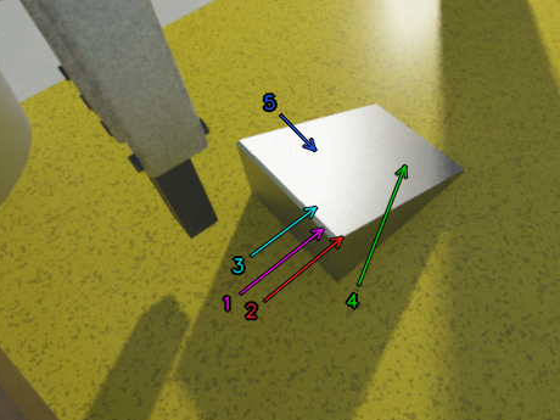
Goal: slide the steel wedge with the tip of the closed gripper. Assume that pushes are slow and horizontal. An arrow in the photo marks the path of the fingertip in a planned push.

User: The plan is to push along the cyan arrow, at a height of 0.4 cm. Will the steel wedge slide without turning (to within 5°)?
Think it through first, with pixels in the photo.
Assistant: The push goes from [251, 255] to [315, 207].
In the photo, it goes mostly right.
The center of mass is at [341, 180]. Projected to the push's height, it's at [341, 189].
The push's line passes through the center of mass.
Pushing right, through the center of mass, slides it with almost no turn.
Answer: Yes
